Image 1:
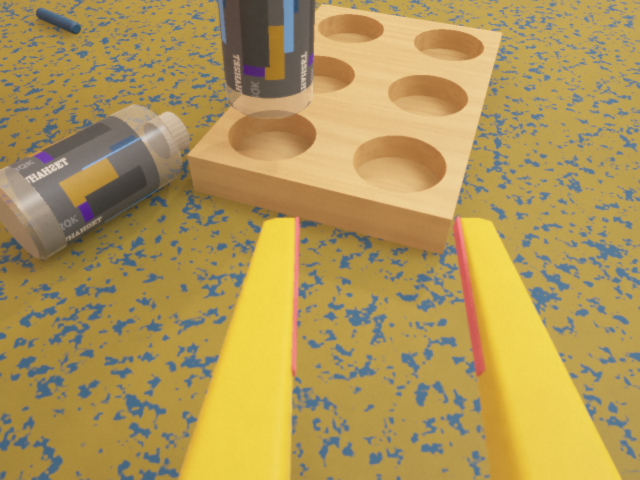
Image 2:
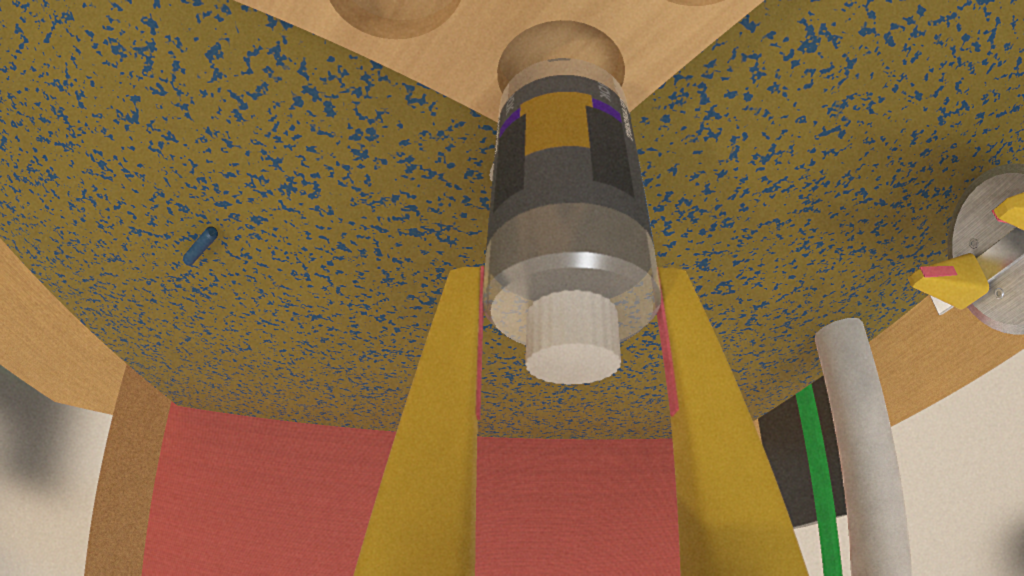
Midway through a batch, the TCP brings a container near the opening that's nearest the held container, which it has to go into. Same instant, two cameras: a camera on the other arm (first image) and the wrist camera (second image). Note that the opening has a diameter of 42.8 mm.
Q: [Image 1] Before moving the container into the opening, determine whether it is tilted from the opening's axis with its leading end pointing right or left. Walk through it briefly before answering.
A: Leading end at (270,99)
30 mm back along its center line: (267,34)
If it were straight, that would be at (266,35)
The difference has a component of 2.0 px right
At about 2.39 px/mm, that's 2.0 / 2.39 = 0.8 mm
Its rear end leans asin(0.8 / 30) = 2° that way, so its leading end points left
Final answer: Left

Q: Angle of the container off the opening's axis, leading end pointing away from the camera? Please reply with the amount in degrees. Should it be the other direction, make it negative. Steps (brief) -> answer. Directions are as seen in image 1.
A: If it were straight, the container would be seen about 59° from end-on
It's seen about 62° from end-on
Its rear end leans 62 - 59 = 3° farther from the camera, so its leading end points closer to the camera
Final answer: -3
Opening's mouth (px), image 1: (272,134)
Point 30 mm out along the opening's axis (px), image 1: (268,77)
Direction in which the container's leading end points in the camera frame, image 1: [-0.04, 0.73, 0.69]
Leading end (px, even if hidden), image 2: (563,108)
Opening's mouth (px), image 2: (561,75)
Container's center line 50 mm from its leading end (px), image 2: (569,231)
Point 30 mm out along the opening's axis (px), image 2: (568,132)
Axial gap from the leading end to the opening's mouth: 18.5 mm
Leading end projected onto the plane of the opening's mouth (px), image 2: (559,75)
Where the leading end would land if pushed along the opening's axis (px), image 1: (272,133)
